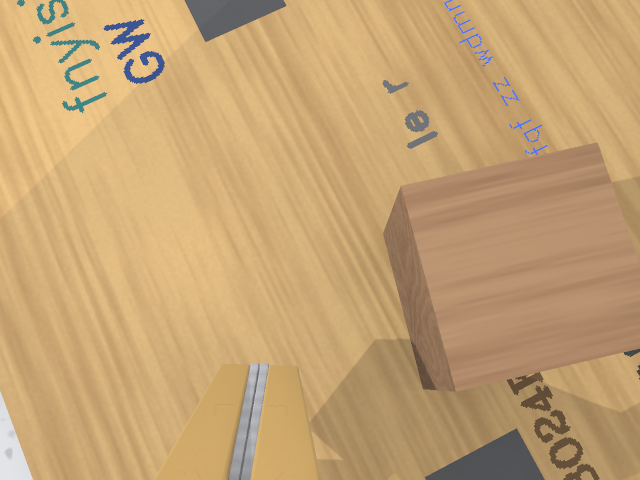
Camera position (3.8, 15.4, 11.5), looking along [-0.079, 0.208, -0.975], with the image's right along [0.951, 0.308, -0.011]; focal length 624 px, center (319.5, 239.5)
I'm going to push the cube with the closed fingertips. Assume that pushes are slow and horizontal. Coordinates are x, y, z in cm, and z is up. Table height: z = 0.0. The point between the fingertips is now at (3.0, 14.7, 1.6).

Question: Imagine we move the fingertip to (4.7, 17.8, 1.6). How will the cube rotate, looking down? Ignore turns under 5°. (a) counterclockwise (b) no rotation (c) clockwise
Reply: c

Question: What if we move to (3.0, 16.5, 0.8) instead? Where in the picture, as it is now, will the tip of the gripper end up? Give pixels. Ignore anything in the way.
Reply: (300, 302)

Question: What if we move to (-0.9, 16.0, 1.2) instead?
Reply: (72, 258)
